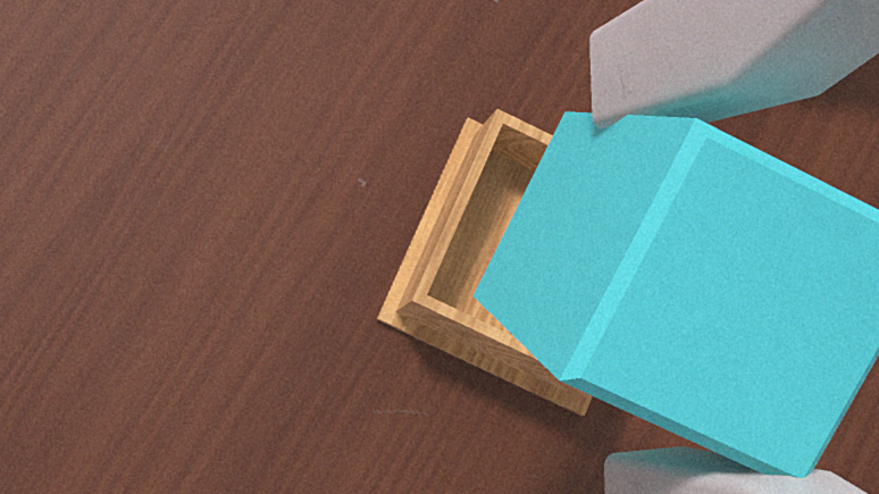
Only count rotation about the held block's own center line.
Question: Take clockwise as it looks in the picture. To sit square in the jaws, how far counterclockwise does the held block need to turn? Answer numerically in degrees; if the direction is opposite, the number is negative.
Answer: +27
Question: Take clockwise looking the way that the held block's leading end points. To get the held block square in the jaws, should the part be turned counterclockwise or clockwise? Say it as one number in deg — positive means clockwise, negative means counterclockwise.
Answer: -27
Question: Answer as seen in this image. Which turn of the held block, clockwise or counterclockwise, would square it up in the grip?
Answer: counterclockwise
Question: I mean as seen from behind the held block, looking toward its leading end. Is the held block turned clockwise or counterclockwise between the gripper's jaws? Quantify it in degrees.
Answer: clockwise, 27°
